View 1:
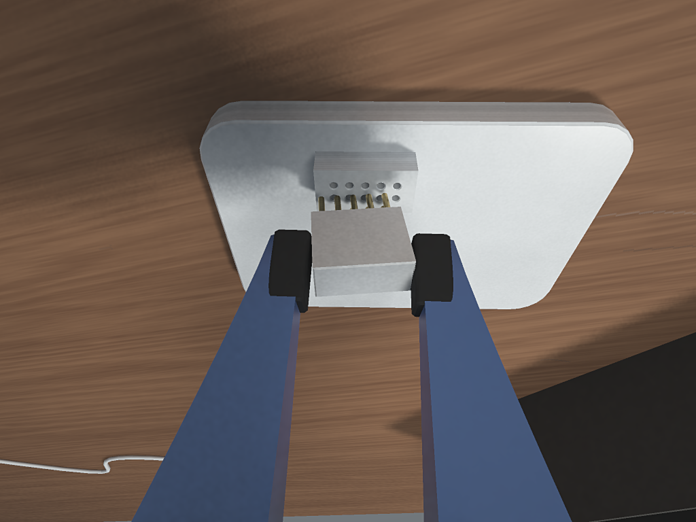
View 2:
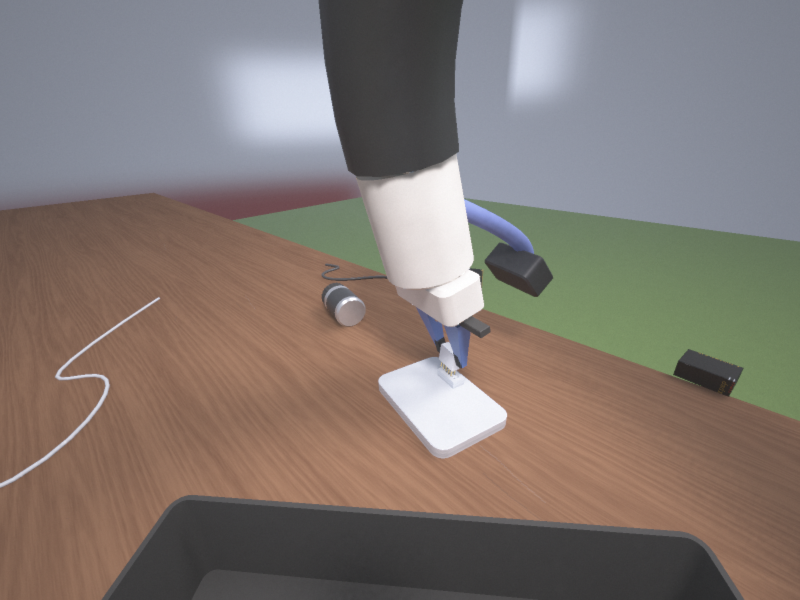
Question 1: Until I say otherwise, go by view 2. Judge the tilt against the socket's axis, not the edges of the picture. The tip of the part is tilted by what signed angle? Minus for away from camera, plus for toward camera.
-2.4°

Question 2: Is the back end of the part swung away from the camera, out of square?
No

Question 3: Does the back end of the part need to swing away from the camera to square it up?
Yes

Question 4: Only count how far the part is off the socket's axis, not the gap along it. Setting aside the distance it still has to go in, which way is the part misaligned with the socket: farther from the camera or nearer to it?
Farther

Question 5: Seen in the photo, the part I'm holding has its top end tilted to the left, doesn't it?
No

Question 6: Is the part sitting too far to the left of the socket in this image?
Yes
